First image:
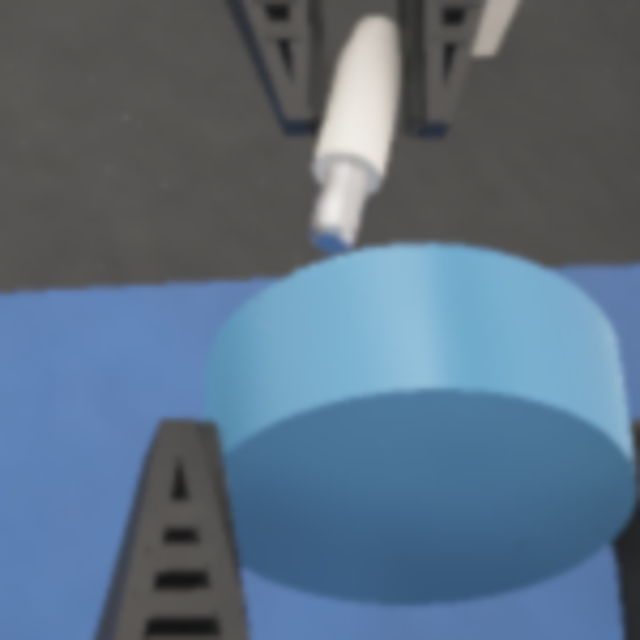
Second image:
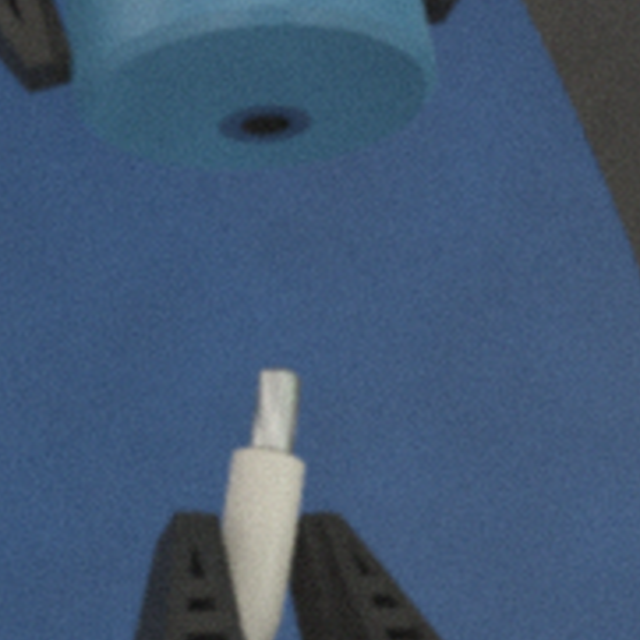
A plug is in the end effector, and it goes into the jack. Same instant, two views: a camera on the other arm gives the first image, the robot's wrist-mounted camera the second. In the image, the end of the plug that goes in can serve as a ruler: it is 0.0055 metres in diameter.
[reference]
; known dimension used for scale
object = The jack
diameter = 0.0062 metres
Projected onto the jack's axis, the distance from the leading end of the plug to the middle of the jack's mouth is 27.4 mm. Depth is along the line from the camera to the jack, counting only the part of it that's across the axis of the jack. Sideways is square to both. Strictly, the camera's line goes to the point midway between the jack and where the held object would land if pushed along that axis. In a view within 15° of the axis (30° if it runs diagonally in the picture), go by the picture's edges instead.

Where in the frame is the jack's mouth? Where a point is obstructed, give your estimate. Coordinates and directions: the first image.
(378, 393)

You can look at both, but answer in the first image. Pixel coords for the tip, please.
(330, 243)

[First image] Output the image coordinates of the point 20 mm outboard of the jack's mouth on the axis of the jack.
(369, 241)

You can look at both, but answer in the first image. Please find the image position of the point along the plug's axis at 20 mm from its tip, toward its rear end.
(359, 120)

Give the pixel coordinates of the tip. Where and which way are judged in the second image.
(280, 372)

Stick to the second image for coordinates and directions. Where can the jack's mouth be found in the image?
(265, 124)

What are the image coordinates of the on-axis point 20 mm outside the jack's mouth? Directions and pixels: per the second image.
(285, 289)

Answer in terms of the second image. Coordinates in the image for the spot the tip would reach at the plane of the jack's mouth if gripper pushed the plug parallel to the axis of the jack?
(258, 157)

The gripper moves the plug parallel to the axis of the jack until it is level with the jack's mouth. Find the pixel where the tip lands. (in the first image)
(337, 441)

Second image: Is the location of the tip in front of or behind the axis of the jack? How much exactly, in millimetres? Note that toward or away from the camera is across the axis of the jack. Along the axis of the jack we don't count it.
10.2 mm behind

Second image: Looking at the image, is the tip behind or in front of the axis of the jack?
Behind

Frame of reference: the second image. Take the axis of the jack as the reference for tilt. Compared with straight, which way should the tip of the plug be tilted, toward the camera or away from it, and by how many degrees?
Toward the camera, 9°

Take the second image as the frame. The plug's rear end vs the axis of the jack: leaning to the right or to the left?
Left

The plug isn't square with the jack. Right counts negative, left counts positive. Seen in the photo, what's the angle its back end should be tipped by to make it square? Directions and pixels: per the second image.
-10°

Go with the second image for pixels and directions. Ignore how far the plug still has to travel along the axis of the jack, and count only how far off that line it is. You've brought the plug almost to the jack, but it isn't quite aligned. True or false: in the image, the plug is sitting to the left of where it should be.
True
